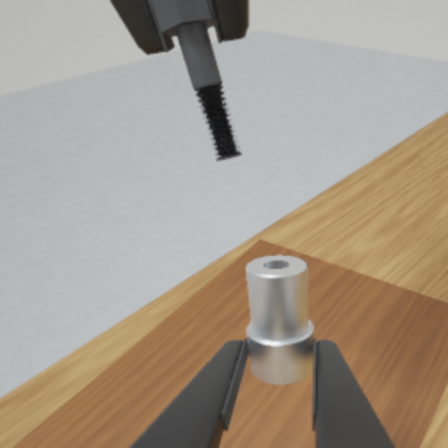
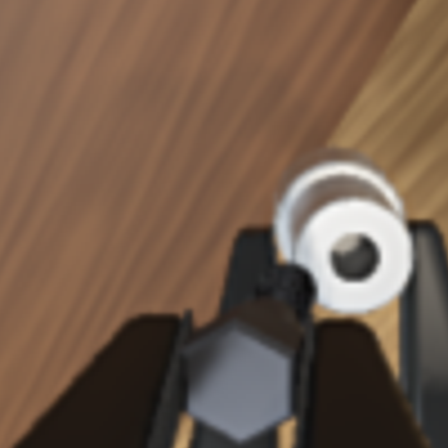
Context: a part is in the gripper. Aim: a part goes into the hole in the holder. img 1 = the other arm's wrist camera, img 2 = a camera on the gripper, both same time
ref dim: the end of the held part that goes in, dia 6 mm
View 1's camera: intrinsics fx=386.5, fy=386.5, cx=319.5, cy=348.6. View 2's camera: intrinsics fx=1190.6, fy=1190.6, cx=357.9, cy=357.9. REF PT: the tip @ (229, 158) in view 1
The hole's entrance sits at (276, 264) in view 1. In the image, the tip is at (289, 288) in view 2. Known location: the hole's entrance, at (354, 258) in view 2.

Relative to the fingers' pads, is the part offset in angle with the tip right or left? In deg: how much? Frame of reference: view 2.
4° right
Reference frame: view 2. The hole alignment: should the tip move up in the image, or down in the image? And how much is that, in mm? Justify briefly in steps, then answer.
Tip at (289, 288), hole at (354, 258)
Gap along the axis ≈ 22.3 mm
Pushed straight in, it lands at (279, 236)
Its miss has a component of 23.2 px up in the image
Scale that way ≈ 8.18 px/mm
Offset = 23.2 / 8.18 = 2.8 mm
Answer: 2.8 mm down
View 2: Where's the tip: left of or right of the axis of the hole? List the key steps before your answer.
Tip at (289, 288), hole at (354, 258)
Gap along the axis ≈ 22.3 mm
Pushed straight in, it lands at (279, 236)
Its miss has a component of 75.3 px left
Scale that way ≈ 8.38 px/mm
Offset = 75.3 / 8.38 = 9.0 mm
Answer: left
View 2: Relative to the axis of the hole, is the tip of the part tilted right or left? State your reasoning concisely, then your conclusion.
Tip at (289, 288)
20 mm back along its center line: (254, 354)
If it were straight, that would be at (302, 353)
The difference has a component of 47.7 px left
At about 11.77 px/mm, that's 47.7 / 11.77 = 4.1 mm
Its tail end leans asin(4.1 / 20) = 12° that way, so its tip points right
Answer: right
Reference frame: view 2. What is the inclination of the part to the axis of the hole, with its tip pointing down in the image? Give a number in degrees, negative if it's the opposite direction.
0
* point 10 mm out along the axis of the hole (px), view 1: (273, 221)
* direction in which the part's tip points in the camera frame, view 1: [0.20, 0.83, 0.51]
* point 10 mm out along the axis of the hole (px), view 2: (364, 280)
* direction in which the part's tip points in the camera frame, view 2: [0.09, -0.33, 0.94]
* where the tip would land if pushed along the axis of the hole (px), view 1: (240, 260)
